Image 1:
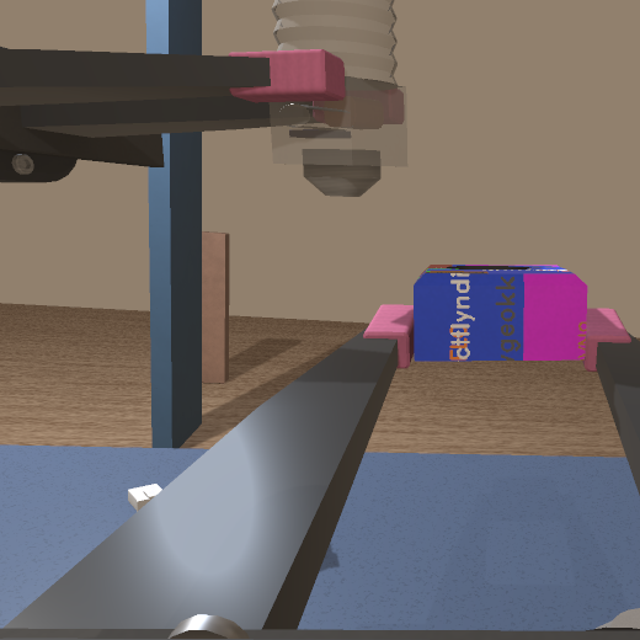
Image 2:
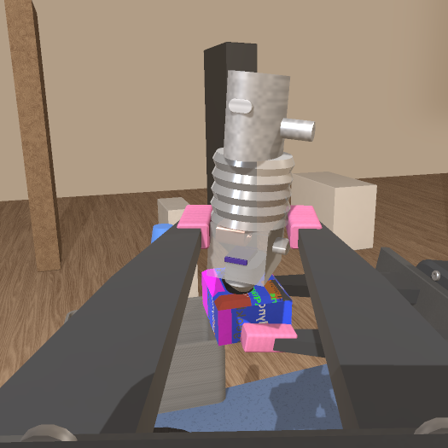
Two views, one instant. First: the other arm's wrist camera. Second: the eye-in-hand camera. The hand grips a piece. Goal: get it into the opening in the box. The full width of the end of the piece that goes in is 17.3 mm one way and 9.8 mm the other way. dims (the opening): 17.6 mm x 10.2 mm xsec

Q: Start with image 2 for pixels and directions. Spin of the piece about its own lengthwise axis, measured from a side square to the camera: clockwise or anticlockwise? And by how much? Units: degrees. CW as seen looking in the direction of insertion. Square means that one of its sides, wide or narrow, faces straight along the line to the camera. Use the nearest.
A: clockwise, 16°
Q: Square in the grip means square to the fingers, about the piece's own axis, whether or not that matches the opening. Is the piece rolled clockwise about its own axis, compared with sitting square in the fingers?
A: yes
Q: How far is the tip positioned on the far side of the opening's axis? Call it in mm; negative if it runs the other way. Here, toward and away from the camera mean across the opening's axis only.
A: -30.4
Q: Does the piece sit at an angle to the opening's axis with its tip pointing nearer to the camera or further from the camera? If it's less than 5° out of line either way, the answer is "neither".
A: neither
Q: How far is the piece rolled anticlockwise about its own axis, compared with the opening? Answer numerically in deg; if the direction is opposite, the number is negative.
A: -33
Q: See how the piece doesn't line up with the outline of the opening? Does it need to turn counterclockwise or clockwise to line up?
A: counterclockwise
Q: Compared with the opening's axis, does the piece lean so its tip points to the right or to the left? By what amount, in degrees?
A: left, 4°
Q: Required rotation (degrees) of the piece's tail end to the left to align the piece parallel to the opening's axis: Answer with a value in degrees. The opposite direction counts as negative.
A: 4
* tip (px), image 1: (342, 196)
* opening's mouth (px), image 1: (488, 267)
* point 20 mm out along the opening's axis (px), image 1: (489, 168)
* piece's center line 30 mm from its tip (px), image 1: (336, 39)
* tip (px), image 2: (244, 286)
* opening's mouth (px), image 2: (237, 283)
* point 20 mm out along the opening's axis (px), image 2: (237, 233)
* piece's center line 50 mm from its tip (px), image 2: (257, 119)
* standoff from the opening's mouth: 14.3 mm
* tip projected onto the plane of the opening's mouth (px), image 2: (244, 327)
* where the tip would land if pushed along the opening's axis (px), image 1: (345, 265)
